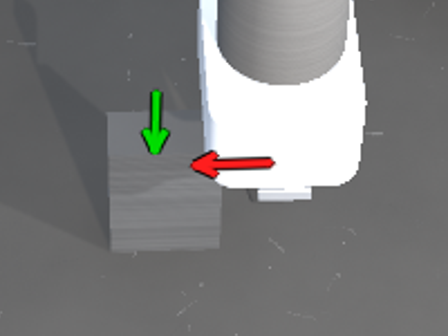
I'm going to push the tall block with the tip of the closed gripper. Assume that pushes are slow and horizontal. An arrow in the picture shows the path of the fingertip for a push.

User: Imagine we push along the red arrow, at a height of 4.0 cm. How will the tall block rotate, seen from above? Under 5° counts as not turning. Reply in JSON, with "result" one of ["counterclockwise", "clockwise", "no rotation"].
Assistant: {"result": "no rotation"}
